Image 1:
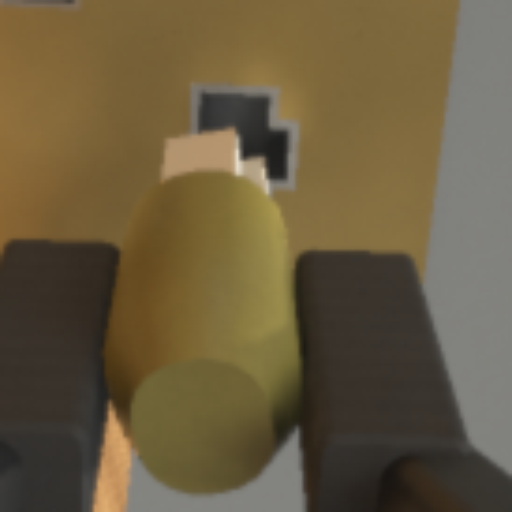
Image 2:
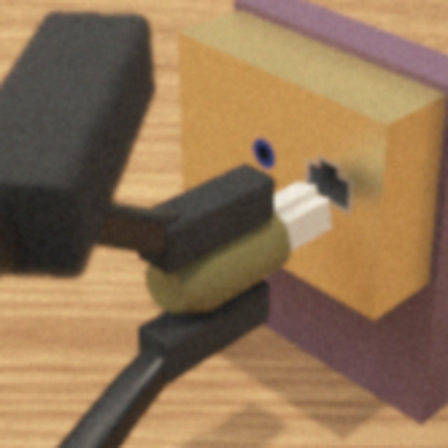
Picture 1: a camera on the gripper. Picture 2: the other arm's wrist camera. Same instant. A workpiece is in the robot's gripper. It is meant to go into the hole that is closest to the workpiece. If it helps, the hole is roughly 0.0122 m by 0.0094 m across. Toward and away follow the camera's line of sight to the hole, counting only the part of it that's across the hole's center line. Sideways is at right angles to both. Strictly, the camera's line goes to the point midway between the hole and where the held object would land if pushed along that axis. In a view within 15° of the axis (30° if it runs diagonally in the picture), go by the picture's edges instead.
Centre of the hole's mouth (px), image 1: (232, 152)
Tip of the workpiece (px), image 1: (210, 189)
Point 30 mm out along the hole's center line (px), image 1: (215, 265)
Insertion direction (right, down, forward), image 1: [0.07, -0.47, 0.88]
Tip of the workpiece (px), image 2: (310, 208)
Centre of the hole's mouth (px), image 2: (328, 186)
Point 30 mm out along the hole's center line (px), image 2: (227, 240)
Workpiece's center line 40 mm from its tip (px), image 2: (173, 282)
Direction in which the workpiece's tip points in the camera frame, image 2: [0.61, -0.30, 0.73]
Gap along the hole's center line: 0.007 m
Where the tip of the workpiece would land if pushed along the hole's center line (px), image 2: (333, 195)
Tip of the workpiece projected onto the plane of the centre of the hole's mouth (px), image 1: (215, 165)

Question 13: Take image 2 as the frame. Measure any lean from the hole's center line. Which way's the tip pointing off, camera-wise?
Away from the camera.

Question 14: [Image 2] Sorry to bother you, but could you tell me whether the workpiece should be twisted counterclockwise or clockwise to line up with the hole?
Clockwise

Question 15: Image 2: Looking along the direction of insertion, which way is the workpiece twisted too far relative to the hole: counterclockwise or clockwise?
counterclockwise

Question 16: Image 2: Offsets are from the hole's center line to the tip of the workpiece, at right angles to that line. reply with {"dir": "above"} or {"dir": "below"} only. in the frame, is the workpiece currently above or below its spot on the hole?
{"dir": "below"}

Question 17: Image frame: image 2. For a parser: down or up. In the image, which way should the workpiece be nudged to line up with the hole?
up
